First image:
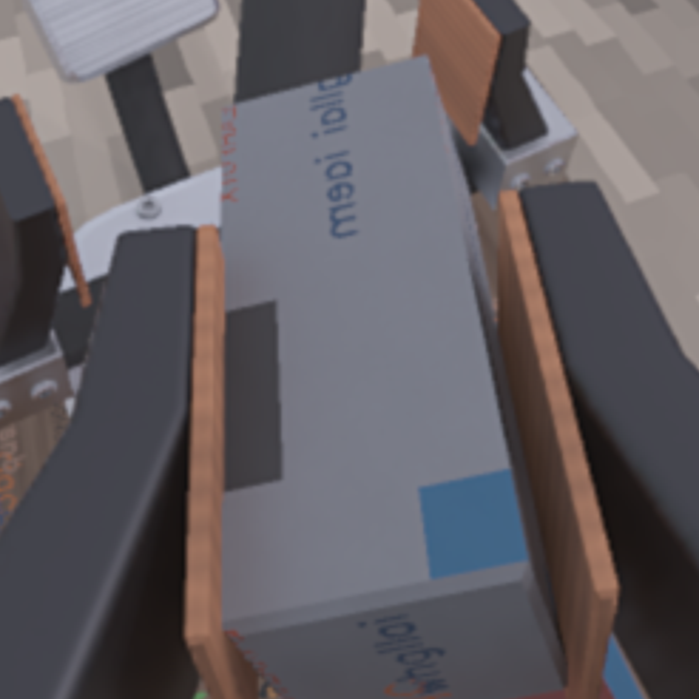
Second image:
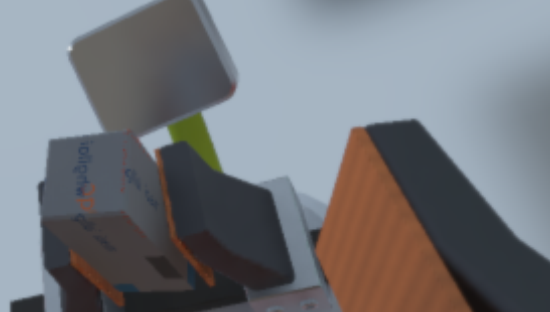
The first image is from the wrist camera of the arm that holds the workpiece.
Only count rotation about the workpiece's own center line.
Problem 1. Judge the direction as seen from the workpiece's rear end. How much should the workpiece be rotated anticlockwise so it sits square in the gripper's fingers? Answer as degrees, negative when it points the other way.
-10.9
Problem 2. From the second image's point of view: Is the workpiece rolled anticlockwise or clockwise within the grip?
Clockwise
